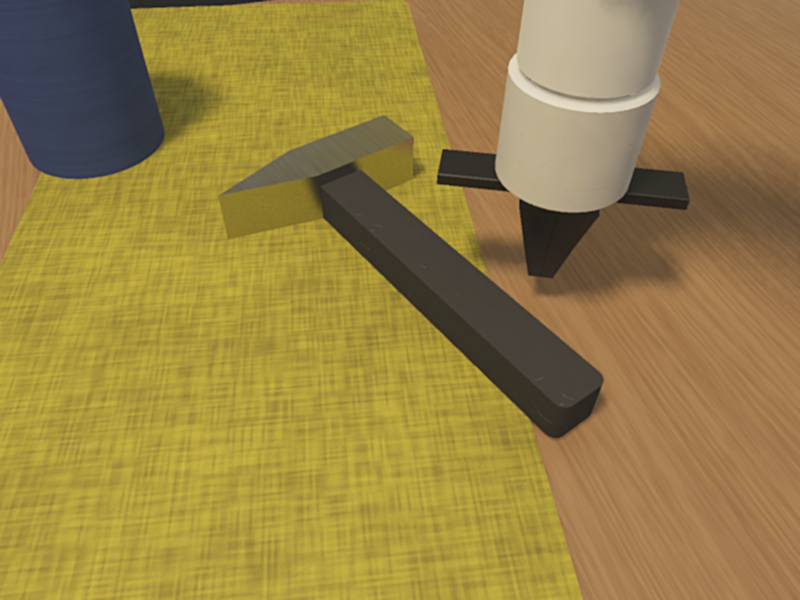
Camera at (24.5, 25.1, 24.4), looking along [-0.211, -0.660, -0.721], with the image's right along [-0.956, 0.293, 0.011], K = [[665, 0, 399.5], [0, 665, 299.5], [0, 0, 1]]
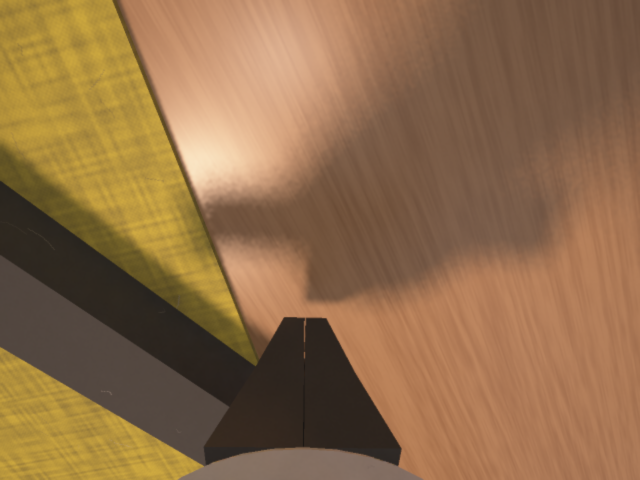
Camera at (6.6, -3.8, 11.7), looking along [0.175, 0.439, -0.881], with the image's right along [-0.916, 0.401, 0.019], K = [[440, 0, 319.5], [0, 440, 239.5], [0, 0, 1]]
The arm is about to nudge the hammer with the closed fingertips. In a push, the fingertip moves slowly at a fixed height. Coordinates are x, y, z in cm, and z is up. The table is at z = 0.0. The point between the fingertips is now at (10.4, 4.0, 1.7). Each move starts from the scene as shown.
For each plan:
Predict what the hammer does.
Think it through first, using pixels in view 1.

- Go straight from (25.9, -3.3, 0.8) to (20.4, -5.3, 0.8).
Center of mass: (342, 182)
Path: (213, 243) to (306, 203)
Looking along the push, its line passes 0.2 cm left of the center of mass.
The fingertip meets that side 74° from head-on, so it slides along it, and the force ends up left of the center of mass.
That turns it clockwise.
Answer: It slides, and turns clockwise by about 20° (seen from above).

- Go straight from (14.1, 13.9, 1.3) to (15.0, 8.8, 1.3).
Center of mass: (342, 182)
Path: (560, 457) to (490, 363)
Looking along the push, its line passes 0.7 cm right of the center of mass.
The fingertip meets that side 80° from head-on, so it slides along it, and the force ends up near the center of mass.
Answer: It slides along with almost no turn.

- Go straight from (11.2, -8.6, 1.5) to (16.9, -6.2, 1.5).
Center of mass: (342, 182)
Path: (440, 138) to (363, 175)
Looking along the push, its line passes 0.2 cm left of the center of mass.
That leaves almost no lever to turn it.
Answer: It slides along with almost no turn.

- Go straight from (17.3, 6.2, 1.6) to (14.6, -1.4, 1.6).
Center of mass: (342, 182)
Path: (422, 328) to (426, 217)
Looking along the push, its line passes 4.9 cm right of the center of mass.
Pushing on the right turns it counterclockwise.
Answer: It slides, and turns counterclockwise by about 35° (seen from above).

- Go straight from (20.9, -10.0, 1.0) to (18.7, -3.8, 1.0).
Center of mass: (342, 182)
Path: (284, 156) to (342, 211)
Looking along the push, its line passes 1.1 cm right of the center of mass.
Pushing on the right turns it counterclockwise.
Answer: It slides, and turns counterclockwise by about 45° (seen from above).

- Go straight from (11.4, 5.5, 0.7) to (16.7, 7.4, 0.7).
Center of mass: (342, 182)
Path: (531, 303) to (442, 356)
Looking along the push, its line passes 12.9 cm left of the center of mass.
Pushing on the left turns it clockwise.
Answer: It slides, and turns clockwise by about 20° (seen from above).
